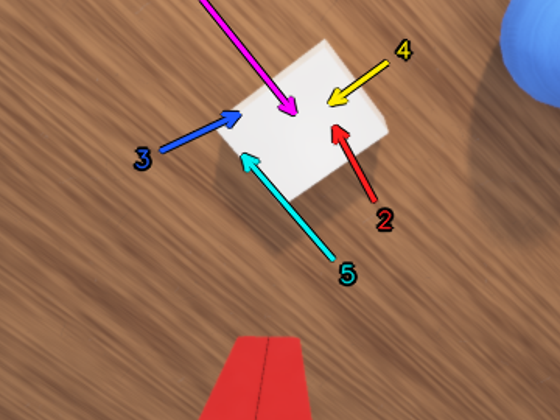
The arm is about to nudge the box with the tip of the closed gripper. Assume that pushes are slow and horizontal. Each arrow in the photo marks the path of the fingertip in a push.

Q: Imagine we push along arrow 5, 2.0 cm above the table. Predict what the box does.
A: It slides, and turns clockwise by about 35° (seen from above).
